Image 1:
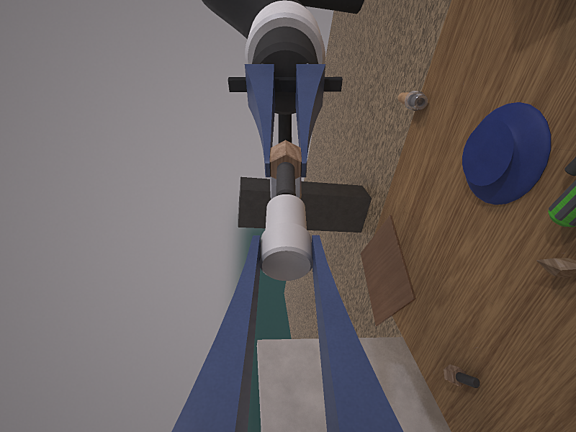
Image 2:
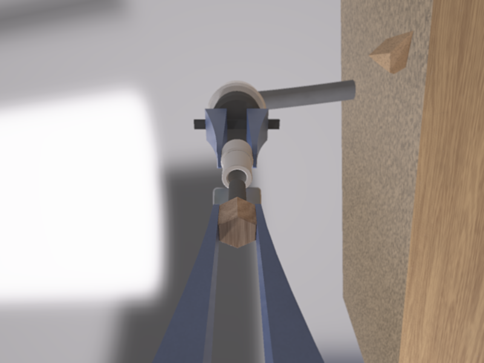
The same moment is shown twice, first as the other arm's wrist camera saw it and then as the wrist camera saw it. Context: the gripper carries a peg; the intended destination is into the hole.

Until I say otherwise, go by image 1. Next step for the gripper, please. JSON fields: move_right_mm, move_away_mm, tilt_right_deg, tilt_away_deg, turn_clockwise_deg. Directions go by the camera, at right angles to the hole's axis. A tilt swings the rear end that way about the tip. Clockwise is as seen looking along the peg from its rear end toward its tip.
{"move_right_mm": 0.0, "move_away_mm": 0.0, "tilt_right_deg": 0, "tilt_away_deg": 0, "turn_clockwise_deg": 0}
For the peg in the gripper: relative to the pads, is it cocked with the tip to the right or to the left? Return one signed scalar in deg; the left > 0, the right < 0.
0
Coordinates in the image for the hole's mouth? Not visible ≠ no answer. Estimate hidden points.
[285, 208]
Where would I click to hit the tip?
[285, 198]
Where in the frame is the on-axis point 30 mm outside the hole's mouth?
[285, 169]
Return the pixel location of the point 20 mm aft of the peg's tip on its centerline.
[285, 173]
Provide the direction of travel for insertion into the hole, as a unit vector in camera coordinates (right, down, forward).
[0.01, 0.68, -0.73]
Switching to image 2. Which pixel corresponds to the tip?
[237, 185]
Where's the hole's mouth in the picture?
[237, 178]
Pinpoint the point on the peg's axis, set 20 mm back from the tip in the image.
[237, 208]
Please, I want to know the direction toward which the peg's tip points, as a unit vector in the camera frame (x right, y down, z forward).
[-0.02, -0.54, 0.84]
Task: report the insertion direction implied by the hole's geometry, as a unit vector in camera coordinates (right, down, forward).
[-0.02, -0.54, 0.84]
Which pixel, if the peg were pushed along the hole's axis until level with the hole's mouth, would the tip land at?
[237, 178]
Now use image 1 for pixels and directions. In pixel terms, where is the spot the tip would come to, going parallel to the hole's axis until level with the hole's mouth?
[285, 208]
